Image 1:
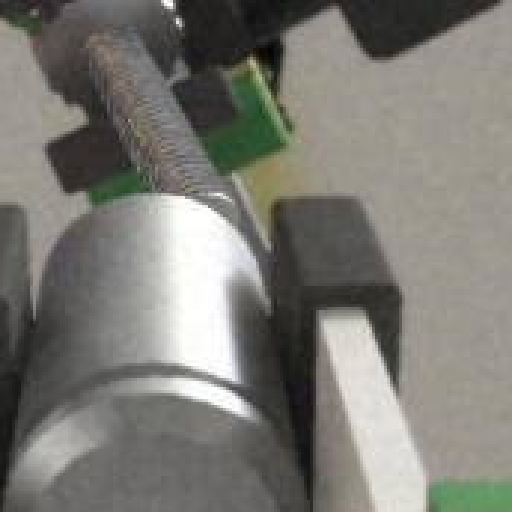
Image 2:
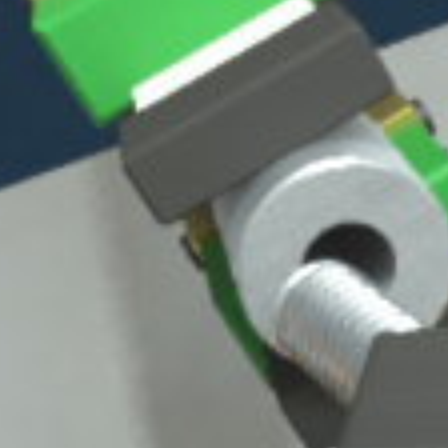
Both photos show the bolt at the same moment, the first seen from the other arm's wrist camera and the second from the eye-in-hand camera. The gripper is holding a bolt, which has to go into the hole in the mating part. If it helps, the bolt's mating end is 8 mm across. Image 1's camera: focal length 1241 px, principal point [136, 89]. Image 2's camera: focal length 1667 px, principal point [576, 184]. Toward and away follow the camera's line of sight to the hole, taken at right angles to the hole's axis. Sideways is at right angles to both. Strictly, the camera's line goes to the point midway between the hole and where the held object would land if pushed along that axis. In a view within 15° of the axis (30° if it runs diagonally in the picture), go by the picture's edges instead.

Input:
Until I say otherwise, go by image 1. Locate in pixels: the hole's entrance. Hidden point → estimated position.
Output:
[150, 295]
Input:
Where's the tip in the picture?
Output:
[204, 227]
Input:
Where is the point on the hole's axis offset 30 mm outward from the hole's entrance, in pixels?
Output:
[147, 167]
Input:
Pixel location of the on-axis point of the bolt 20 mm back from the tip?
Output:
[150, 124]
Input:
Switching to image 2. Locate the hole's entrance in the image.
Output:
[349, 267]
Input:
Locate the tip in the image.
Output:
[317, 308]
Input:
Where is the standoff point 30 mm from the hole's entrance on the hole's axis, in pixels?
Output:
[415, 390]
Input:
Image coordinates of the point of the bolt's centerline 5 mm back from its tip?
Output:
[350, 335]
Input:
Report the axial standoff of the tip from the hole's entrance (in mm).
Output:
21.0 mm
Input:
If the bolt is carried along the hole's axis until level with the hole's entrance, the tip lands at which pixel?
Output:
[284, 232]
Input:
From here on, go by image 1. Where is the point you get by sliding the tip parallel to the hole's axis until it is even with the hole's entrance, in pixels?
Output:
[216, 326]
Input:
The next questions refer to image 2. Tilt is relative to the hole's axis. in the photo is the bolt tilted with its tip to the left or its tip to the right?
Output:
left
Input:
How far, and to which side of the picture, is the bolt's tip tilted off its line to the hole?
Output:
15° to the left
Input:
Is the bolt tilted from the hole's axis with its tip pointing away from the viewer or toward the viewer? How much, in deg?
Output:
toward, 14°
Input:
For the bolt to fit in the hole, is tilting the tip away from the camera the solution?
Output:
Yes
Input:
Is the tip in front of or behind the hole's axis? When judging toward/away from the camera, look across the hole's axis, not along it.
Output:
in front
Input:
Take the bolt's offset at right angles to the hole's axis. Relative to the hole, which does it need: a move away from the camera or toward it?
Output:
away
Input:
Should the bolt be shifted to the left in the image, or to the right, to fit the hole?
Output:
It should be shifted to the right.
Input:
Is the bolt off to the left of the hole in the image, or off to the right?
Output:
It's off to the left.
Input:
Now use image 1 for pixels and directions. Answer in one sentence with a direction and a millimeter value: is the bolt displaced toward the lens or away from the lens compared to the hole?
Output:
It is displaced 3.4 mm away from the lens.
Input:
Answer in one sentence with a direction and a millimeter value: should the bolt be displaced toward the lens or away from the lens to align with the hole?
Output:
It should be displaced 3.4 mm toward the lens.
